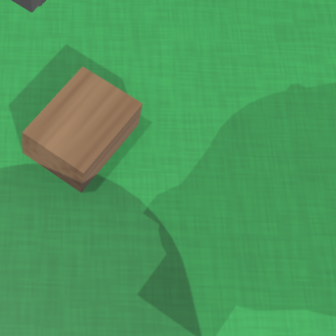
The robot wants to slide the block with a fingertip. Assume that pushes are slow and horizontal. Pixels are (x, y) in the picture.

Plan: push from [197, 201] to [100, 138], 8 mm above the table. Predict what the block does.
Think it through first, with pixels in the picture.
In the picture, it goes mostly left.
The center of mass is at [82, 128].
The push's line passes through the center of mass.
Pushing left, through the center of mass, slides it with almost no turn.
Answer: It slides along with almost no turn.
